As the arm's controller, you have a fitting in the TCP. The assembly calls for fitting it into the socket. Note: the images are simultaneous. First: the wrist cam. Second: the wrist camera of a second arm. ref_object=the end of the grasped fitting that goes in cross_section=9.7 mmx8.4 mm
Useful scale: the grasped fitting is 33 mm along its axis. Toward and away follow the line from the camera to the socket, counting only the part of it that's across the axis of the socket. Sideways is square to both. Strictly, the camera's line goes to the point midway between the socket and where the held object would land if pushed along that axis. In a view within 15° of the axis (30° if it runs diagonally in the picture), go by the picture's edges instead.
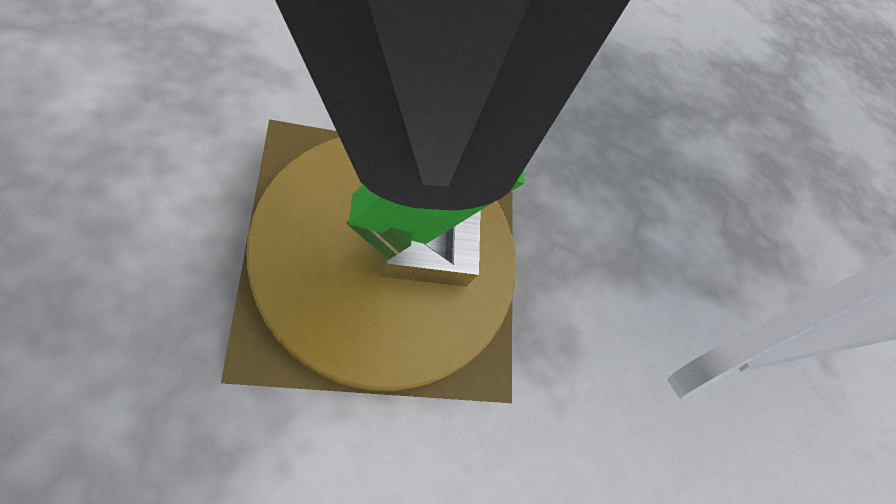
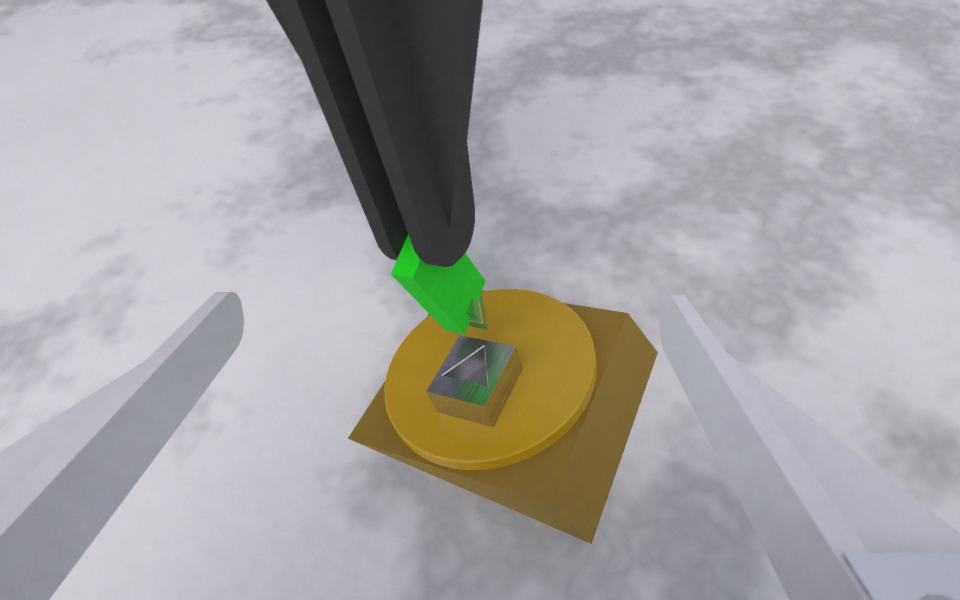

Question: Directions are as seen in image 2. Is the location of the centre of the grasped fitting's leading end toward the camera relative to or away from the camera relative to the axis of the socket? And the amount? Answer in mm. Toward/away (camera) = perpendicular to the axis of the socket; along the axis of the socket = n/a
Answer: away, 11.1 mm
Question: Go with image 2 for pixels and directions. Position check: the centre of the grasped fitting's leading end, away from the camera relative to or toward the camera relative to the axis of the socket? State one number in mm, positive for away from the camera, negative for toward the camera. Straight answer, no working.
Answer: 11.1
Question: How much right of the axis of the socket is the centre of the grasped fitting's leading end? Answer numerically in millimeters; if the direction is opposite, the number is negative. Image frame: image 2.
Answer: 5.5
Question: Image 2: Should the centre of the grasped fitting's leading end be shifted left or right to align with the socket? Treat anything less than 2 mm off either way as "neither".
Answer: left
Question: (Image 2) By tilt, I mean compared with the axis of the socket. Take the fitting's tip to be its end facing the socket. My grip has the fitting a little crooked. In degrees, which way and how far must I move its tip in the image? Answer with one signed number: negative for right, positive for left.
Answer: 11°
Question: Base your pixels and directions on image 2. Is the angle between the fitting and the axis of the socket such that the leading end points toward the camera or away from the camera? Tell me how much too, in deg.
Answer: away, 13 degrees
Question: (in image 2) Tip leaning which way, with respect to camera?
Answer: Away from the camera.
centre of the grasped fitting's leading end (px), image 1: x=375, y=231
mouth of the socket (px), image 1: x=436, y=230
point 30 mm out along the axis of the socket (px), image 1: x=485, y=153
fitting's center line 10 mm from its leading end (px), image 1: x=400, y=211
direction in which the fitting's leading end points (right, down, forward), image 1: [-0.52, 0.29, 0.80]
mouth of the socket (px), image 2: x=471, y=368
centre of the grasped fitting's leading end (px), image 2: x=475, y=316
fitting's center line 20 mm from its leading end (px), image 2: x=441, y=276
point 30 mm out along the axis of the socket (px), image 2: x=431, y=276
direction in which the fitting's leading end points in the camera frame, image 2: [0.36, 0.45, 0.82]
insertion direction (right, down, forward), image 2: [0.26, 0.69, 0.68]
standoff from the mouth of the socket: 4.3 mm
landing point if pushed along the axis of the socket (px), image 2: x=479, y=328
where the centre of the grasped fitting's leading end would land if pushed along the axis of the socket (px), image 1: x=372, y=239
